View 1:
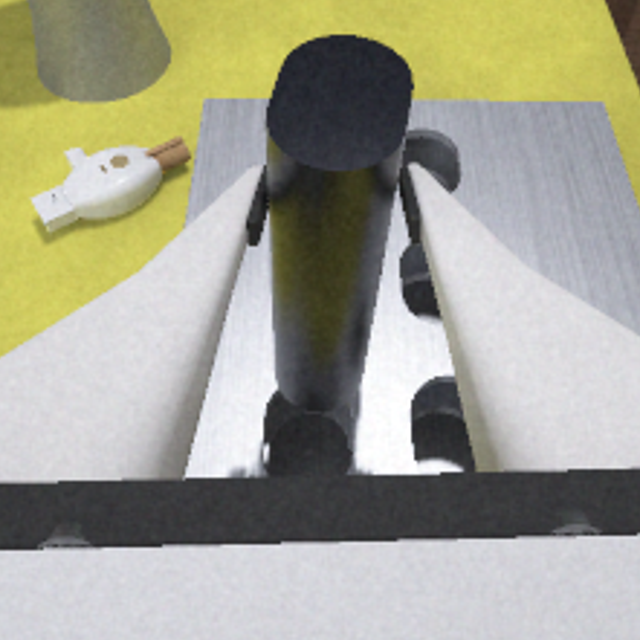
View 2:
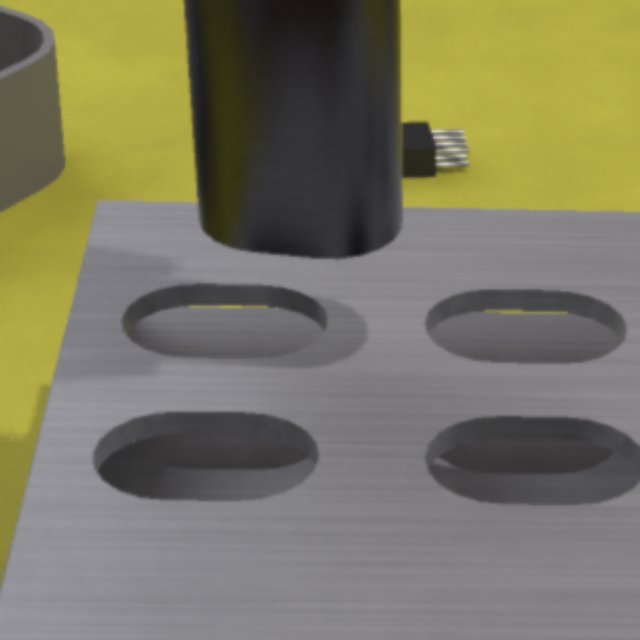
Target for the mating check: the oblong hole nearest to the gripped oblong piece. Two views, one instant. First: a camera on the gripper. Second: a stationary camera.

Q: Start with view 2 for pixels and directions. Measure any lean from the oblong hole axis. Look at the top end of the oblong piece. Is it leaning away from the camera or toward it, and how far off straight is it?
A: Toward the camera, 2.1 degrees
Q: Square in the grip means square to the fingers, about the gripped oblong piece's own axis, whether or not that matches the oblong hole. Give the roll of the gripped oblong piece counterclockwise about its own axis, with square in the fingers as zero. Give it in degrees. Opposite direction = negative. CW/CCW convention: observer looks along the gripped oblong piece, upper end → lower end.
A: -10.3
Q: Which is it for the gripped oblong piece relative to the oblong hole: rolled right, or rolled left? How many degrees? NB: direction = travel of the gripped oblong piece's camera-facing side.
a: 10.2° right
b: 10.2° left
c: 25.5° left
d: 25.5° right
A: b
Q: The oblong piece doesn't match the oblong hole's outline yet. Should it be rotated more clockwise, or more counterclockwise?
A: It should be rotated more counterclockwise.
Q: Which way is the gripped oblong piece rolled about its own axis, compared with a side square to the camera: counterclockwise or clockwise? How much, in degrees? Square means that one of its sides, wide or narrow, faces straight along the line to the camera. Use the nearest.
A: clockwise, 13.7°
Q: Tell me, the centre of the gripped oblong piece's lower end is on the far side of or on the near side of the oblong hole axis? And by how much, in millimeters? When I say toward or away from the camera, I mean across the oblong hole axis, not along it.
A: near side, 5 mm
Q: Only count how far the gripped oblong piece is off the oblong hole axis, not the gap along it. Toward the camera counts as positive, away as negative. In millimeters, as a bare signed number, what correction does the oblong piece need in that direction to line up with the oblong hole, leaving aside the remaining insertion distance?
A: -5
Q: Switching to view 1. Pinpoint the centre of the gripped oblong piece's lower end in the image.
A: [322, 352]
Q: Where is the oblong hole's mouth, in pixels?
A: [308, 433]
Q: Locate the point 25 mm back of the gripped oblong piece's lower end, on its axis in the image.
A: [326, 307]
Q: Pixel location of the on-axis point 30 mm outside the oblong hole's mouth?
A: [305, 387]
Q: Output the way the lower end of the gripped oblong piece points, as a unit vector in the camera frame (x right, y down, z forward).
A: [-0.07, 0.62, 0.78]
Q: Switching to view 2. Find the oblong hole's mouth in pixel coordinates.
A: [225, 320]
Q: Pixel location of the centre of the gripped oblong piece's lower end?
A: [300, 219]
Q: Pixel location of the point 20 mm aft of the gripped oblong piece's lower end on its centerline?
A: [297, 114]
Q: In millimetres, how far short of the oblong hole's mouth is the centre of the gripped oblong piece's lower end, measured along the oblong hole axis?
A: 23 mm
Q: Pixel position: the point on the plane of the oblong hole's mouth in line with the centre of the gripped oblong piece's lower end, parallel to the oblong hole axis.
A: [303, 333]
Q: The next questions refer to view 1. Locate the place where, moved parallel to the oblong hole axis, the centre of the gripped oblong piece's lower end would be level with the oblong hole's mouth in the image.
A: [323, 388]
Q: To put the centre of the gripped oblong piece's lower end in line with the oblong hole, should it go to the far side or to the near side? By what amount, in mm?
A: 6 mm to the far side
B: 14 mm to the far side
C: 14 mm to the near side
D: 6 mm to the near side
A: C
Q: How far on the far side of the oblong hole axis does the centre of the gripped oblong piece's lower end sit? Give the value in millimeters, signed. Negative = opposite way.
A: 14
